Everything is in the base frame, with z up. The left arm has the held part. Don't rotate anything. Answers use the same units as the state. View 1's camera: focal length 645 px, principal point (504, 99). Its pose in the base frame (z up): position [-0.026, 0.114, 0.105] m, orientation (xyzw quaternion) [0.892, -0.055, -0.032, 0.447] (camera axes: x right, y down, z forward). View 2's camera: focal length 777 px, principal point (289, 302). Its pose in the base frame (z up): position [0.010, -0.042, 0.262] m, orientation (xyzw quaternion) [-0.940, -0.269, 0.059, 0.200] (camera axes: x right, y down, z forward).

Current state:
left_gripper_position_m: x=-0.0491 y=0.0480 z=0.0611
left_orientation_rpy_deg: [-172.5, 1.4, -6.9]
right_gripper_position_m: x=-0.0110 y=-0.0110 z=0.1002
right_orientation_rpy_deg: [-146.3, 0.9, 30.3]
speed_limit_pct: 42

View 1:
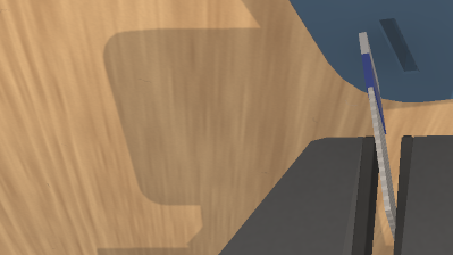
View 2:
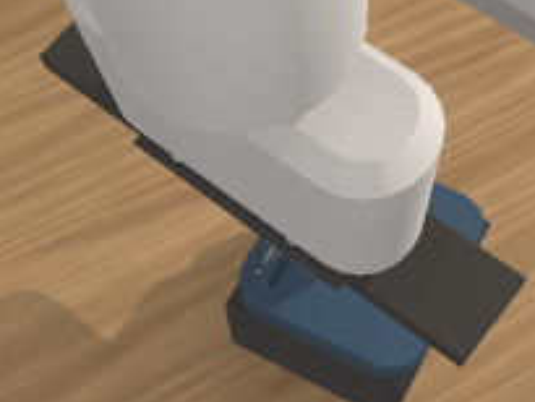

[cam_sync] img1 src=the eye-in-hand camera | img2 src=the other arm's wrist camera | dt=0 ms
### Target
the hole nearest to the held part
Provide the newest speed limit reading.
42%
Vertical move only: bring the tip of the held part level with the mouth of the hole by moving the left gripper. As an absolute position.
x=-0.0491 y=0.0480 z=0.0598
